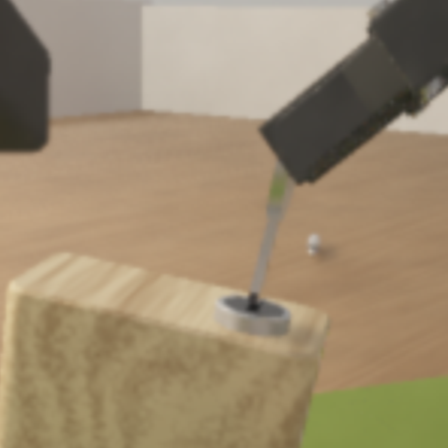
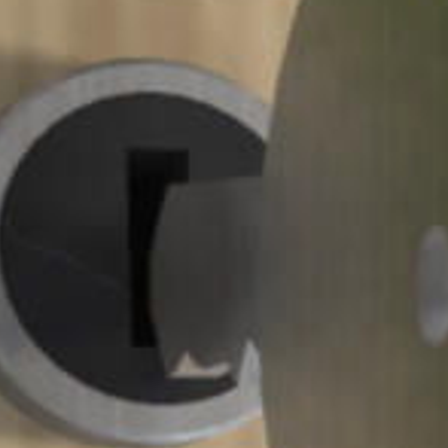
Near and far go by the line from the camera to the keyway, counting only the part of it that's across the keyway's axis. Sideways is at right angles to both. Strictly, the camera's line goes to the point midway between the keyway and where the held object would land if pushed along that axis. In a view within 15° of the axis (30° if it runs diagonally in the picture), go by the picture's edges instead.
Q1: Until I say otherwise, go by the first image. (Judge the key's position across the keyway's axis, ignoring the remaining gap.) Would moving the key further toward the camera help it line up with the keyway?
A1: Yes
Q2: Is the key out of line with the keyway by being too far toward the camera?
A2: No
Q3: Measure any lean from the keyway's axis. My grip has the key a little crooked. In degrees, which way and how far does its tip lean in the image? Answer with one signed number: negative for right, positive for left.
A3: 3°
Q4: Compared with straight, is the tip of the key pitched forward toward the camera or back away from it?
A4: The tip is pitched forward toward the camera.
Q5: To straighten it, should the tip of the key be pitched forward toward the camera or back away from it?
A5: The tip should be pitched back away from the camera.
